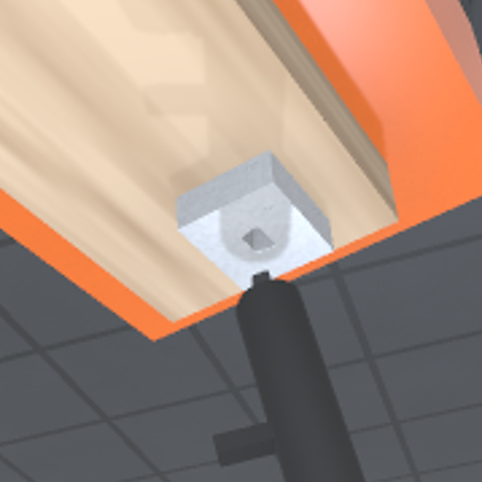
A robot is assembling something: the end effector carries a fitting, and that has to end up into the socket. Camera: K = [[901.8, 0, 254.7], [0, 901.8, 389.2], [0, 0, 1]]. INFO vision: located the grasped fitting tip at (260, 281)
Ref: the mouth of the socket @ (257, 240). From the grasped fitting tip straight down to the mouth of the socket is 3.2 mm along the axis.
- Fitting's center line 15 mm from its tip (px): (289, 373)
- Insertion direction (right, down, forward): [-0.07, -0.85, 0.52]
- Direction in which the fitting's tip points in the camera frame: [-0.23, -0.81, 0.54]
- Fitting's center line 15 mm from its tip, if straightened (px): (270, 378)
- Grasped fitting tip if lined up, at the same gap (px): (259, 259)
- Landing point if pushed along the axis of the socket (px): (258, 262)
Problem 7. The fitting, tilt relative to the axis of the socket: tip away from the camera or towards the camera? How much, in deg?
Away, 1 degree
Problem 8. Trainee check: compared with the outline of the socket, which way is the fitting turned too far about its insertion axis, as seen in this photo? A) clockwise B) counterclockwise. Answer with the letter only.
A
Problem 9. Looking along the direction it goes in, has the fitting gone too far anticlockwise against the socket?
No
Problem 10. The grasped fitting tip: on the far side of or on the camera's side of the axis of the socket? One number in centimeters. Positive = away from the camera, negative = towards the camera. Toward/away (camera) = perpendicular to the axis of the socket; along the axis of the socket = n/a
0.42
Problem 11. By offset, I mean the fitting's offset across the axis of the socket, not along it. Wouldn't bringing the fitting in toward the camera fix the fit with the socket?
Yes
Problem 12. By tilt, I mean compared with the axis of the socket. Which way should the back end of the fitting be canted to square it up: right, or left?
It should be canted left.
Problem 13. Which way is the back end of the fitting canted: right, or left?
It's canted right.
